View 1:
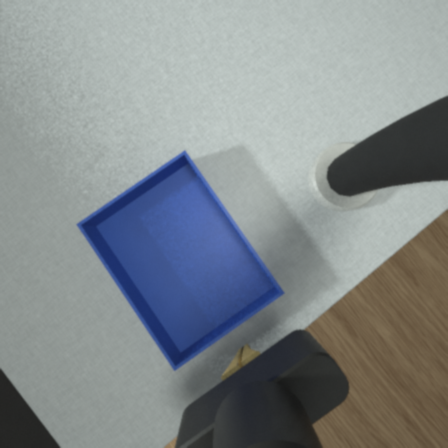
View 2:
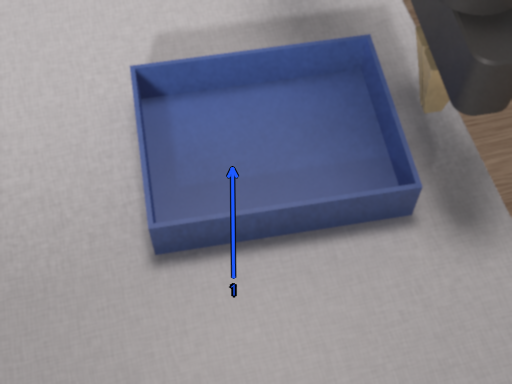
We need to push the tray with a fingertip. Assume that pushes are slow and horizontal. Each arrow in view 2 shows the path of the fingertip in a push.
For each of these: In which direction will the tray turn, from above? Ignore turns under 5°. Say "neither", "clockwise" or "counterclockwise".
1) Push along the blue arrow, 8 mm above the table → clockwise
